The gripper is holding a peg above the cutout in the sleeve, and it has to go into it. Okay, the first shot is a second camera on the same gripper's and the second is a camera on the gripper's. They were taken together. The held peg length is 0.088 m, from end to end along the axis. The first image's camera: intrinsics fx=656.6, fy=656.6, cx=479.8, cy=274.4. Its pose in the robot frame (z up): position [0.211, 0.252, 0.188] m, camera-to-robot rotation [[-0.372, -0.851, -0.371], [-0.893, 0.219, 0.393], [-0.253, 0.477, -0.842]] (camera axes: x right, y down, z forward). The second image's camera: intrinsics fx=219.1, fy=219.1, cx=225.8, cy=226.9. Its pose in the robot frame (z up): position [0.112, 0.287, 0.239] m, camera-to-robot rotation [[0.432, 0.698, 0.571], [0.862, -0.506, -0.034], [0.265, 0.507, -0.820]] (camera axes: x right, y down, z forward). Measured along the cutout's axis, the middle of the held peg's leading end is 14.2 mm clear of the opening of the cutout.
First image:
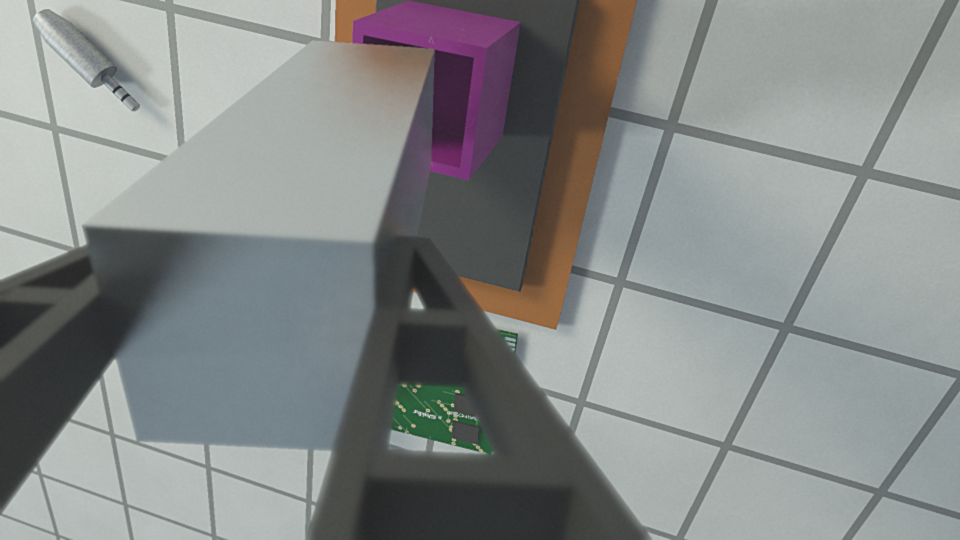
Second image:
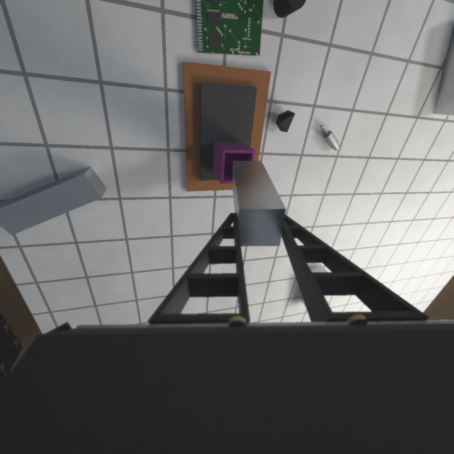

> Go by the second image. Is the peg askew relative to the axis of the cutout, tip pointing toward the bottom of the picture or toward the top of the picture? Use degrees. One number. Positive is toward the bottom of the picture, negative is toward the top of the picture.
-1
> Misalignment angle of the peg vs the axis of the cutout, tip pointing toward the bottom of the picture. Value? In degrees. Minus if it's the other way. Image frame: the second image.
-1
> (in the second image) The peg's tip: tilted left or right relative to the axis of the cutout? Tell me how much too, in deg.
Right, 15°
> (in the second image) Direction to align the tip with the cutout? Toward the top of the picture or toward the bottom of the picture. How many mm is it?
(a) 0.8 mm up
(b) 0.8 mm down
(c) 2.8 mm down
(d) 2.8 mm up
d
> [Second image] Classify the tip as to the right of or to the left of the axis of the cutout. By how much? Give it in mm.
Right, 3.7 mm
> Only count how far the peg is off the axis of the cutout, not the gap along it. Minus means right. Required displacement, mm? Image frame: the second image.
3.7 mm
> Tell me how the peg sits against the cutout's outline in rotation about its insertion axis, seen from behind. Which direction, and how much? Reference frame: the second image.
Counterclockwise, 4 degrees
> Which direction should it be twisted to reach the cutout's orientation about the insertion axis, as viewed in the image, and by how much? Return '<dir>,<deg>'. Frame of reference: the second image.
clockwise,4
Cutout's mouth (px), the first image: (413, 103)
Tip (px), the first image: (374, 105)
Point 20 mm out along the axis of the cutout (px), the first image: (380, 128)
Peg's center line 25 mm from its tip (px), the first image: (354, 142)
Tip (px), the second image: (246, 174)
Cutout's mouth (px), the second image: (237, 167)
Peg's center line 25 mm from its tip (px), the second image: (249, 185)
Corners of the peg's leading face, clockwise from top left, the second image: (232, 160), (261, 160), (259, 187), (232, 187)
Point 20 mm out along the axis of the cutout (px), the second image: (244, 173)
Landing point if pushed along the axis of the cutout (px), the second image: (241, 169)
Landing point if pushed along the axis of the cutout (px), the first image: (398, 89)
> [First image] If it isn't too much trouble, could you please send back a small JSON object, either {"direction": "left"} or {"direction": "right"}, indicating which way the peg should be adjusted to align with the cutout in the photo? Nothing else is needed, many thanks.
{"direction": "right"}
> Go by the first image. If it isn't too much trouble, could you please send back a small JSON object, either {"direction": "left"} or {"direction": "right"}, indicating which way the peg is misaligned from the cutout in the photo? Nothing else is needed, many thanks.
{"direction": "left"}
